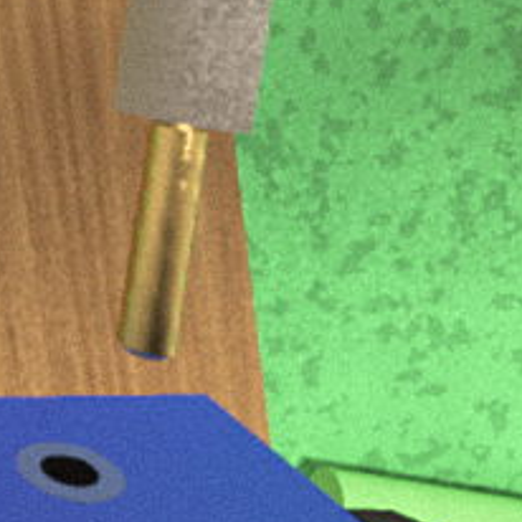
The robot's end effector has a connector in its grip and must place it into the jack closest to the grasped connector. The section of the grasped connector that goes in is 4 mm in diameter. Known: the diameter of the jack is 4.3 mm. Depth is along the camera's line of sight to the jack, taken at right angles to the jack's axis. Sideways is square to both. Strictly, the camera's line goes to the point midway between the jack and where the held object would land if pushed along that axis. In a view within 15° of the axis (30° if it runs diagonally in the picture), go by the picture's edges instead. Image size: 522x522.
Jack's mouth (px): (69, 471)
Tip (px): (143, 352)
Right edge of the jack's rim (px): (100, 477)
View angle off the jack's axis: 61°
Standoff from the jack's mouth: 9 mm
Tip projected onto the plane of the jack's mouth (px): (142, 470)

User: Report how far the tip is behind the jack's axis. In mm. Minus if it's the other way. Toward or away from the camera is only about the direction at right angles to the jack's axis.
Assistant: 2

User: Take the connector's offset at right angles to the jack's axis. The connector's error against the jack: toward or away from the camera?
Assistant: Away

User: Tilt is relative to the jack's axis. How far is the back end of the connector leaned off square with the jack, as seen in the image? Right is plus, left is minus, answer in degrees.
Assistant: 8°

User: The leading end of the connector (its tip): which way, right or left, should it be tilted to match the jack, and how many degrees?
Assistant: Right, 8°

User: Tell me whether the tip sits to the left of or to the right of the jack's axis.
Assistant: Right

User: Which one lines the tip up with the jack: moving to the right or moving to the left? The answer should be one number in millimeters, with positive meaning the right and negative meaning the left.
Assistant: -5
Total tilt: 9°
